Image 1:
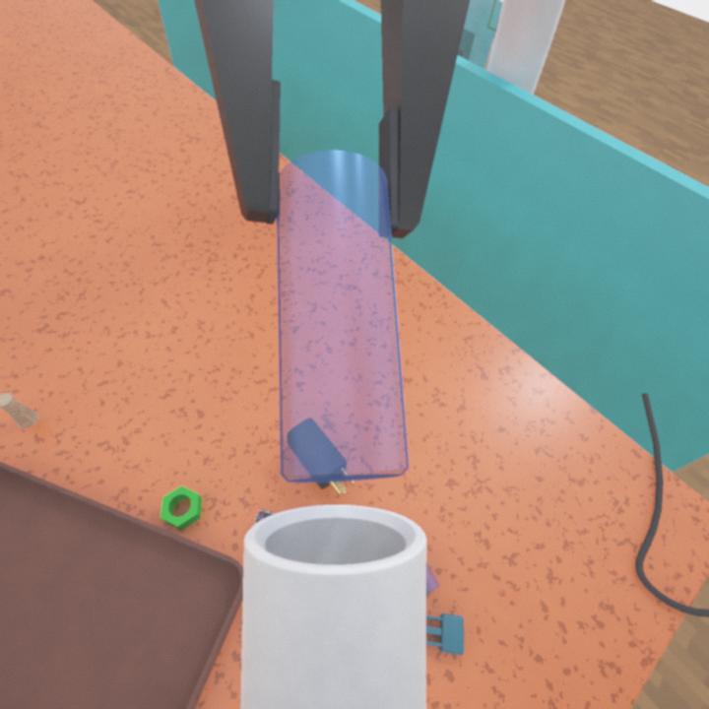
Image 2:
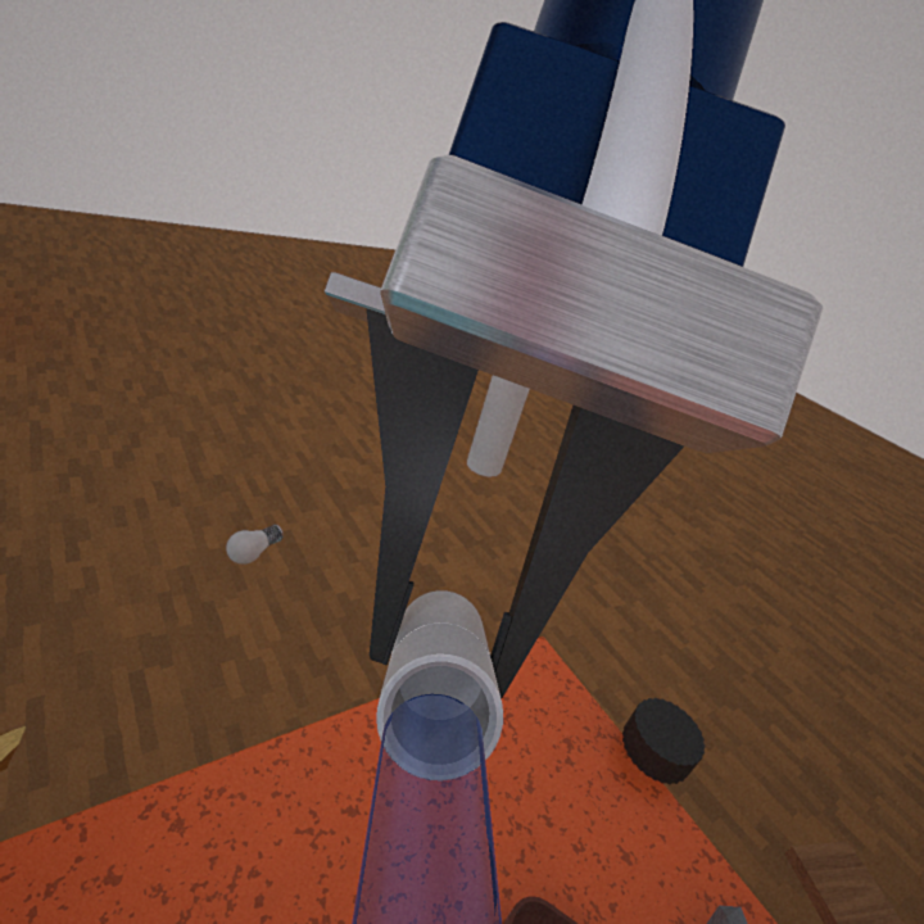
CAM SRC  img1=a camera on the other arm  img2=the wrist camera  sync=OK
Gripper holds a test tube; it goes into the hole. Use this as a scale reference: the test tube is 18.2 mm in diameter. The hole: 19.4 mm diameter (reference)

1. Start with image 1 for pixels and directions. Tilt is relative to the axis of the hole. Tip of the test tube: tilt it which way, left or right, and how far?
3.3° to the left
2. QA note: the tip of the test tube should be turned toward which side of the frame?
Left
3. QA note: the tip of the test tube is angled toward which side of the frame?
Right
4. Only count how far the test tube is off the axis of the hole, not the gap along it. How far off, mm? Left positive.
-1 mm
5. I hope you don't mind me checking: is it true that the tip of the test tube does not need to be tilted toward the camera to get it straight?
Yes
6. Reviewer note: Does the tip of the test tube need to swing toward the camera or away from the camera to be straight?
The tip needs to swing 10.4° away from the camera.
